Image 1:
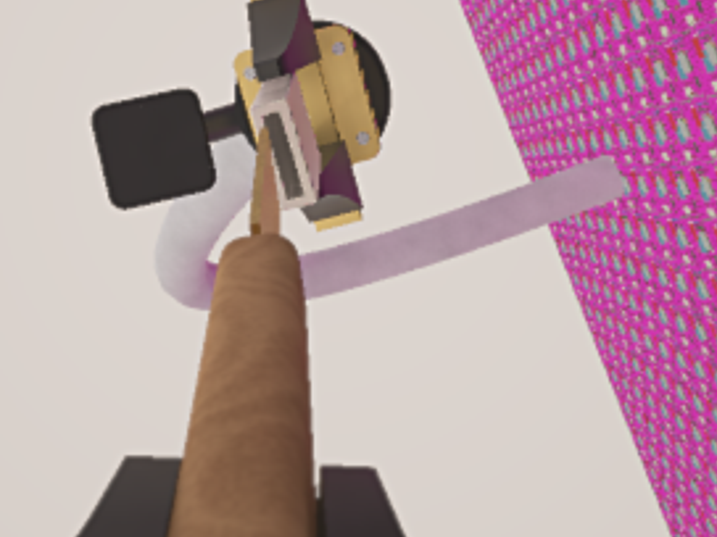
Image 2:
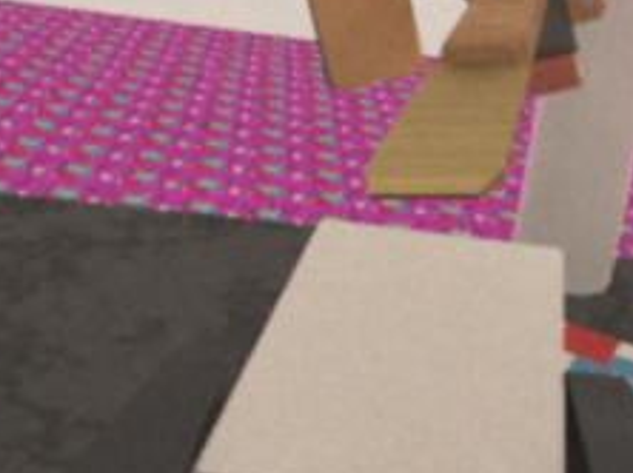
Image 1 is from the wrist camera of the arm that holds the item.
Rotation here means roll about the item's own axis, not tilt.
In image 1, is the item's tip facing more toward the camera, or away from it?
away
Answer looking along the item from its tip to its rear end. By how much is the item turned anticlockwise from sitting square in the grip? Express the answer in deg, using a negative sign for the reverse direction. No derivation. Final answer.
-12
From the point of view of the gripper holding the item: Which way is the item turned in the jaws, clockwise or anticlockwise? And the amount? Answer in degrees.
12° anticlockwise
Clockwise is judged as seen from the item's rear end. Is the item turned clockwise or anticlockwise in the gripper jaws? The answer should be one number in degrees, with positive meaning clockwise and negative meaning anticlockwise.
-12
